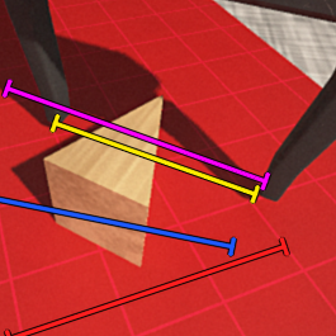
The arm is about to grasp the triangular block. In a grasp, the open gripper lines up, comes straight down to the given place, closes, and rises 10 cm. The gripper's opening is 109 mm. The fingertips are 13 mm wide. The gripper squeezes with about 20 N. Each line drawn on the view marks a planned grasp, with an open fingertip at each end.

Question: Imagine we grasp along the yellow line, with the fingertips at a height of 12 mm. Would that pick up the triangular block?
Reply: Yes
